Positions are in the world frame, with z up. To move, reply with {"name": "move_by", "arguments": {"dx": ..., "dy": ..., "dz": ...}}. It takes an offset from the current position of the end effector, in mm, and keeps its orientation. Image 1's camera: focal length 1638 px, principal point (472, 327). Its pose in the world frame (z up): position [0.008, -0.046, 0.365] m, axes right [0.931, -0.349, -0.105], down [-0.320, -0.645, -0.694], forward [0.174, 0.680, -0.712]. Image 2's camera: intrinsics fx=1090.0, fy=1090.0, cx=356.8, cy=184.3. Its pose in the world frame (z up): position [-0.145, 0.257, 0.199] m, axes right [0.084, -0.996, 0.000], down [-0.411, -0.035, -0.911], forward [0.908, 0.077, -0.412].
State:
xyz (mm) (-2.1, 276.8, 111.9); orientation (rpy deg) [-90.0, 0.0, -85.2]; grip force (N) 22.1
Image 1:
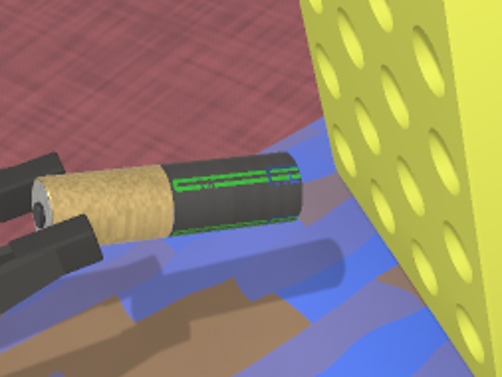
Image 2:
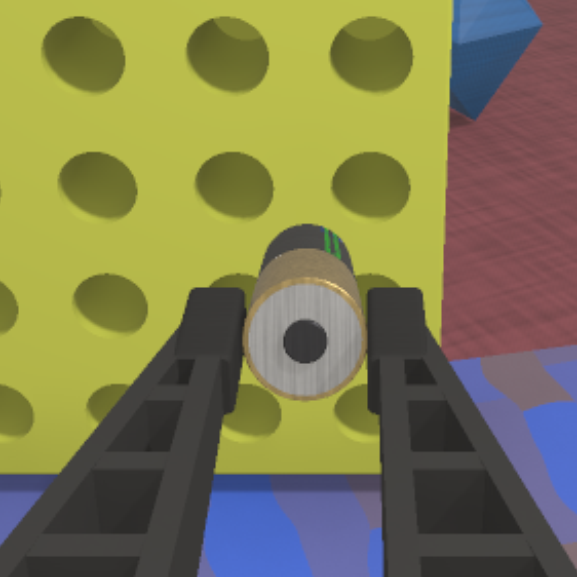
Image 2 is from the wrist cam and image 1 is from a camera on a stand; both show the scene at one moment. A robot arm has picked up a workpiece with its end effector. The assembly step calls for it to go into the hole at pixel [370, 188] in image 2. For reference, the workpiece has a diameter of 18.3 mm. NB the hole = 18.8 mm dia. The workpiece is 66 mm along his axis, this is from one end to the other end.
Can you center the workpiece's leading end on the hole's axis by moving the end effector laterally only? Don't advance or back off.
{"name": "move_by", "arguments": {"dx": 1.1, "dy": -13.4, "dz": 0.3}}
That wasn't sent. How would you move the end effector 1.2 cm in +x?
{"name": "move_by", "arguments": {"dx": 12.0, "dy": 0.0, "dz": 0.0}}
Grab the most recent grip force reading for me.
22.1 N
